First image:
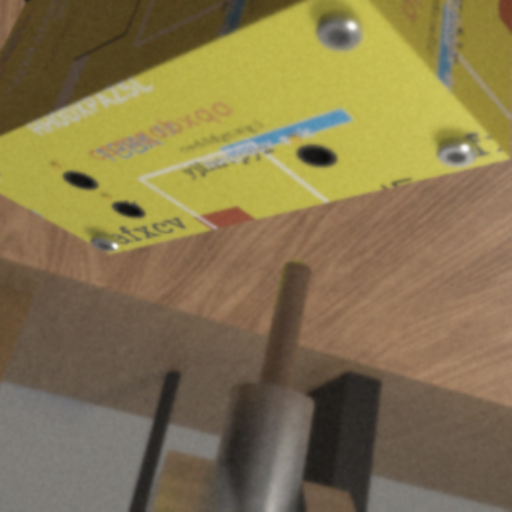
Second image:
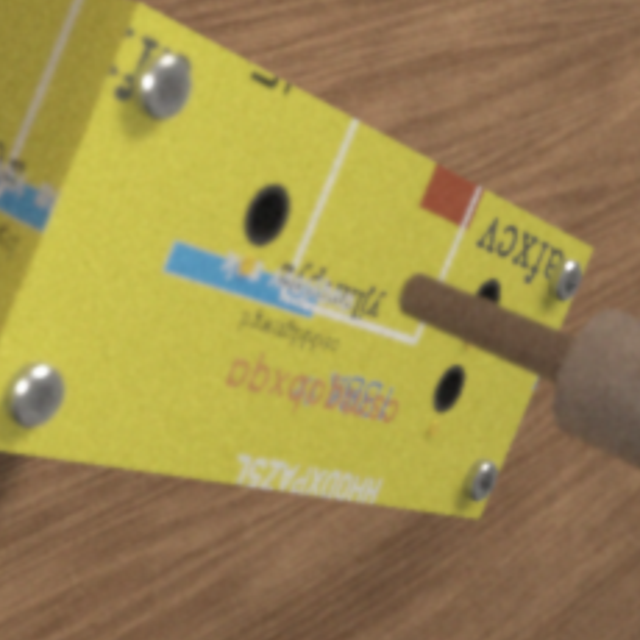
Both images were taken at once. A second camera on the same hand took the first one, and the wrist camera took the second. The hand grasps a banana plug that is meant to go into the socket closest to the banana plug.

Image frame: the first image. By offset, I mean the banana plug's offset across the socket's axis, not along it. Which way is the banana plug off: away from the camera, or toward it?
toward
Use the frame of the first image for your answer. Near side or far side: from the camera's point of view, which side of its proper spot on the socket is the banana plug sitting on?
Near side
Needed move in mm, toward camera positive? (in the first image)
-2.0 mm
